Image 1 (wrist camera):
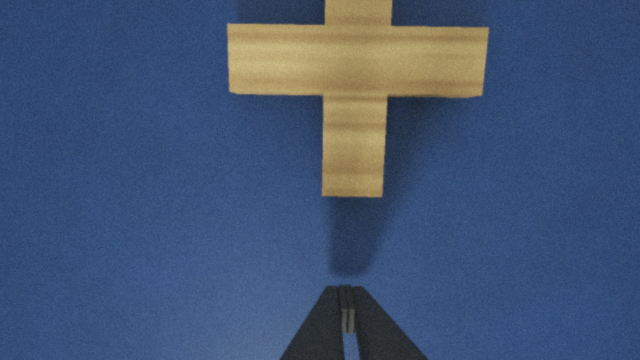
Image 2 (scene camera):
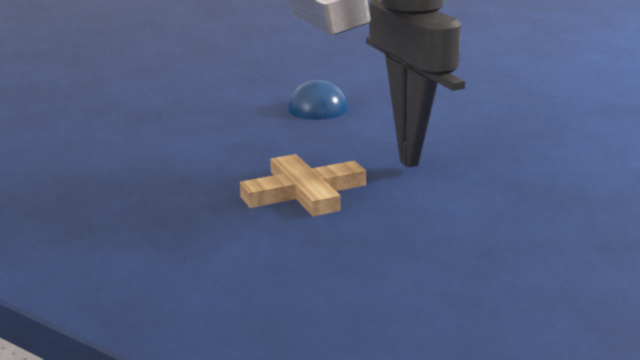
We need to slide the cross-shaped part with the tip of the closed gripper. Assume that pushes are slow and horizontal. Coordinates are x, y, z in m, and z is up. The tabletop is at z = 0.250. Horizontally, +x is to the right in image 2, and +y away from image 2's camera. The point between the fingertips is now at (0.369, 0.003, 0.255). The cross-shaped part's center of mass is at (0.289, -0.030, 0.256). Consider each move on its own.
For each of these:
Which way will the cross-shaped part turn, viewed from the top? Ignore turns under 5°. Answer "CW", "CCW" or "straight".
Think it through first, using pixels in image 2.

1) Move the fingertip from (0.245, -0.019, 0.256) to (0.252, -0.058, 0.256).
Center of mass: (303, 183)
Path: (245, 178) to (251, 200)
Looking along the push, its line passes 0.041 m right of the center of mass.
Pushing on the right turns it counterclockwise.
Answer: CCW

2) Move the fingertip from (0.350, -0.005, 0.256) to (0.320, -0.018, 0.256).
Center of mass: (303, 183)
Path: (385, 168) to (345, 175)
Looking along the push, its line passes 0.001 m left of the center of mass.
That leaves almost no lever to turn it.
Answer: straight

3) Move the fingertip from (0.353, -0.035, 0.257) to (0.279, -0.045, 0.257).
Center of mass: (303, 183)
Path: (392, 182) to (290, 190)
Looking along the push, its line passes 0.013 m left of the center of mass.
Pushing on the left turns it clockwise.
Answer: CW

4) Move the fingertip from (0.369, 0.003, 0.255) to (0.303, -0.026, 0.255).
Center of mass: (303, 183)
Path: (409, 164) to (322, 181)
Looking along the push, its line passes 0.001 m left of the center of mass.
That leaves almost no lever to turn it.
Answer: straight

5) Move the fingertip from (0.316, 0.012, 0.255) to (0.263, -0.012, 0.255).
Center of mass: (303, 183)
Path: (339, 160) to (269, 174)
Looking along the push, its line passes 0.027 m right of the center of mass.
Pushing on the right turns it counterclockwise.
Answer: CCW

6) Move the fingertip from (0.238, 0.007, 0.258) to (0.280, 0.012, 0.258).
Center of mass: (303, 183)
Path: (239, 163) to (294, 159)
Looking along the push, its line passes 0.043 m left of the center of mass.
Pushing on the left turns it clockwise.
Answer: CW

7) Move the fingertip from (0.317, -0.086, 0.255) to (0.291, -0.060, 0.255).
Center of mass: (303, 183)
Path: (344, 217) to (307, 202)
Looking along the push, its line passes 0.019 m left of the center of mass.
Pushing on the left turns it clockwise.
Answer: CW

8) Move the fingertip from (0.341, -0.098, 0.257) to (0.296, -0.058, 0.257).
Center of mass: (303, 183)
Path: (379, 222) to (313, 198)
Looking along the push, its line passes 0.016 m left of the center of mass.
Pushing on the left turns it clockwise.
Answer: CW
